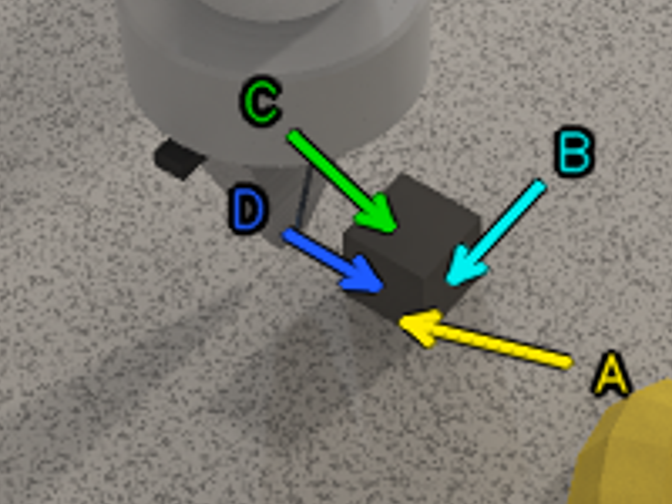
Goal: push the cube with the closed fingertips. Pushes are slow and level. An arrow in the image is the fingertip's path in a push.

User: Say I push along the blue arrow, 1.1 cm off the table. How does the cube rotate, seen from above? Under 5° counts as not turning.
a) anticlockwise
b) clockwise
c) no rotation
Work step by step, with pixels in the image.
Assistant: The push goes from [288, 234] to [375, 285].
In the image, it goes mostly right.
The center of mass is at [412, 255]. Projected to the push's height, it's at [412, 262].
The push's line passes below the center of mass.
Pushing right, below the center of mass, turns it counterclockwise.
Answer: a
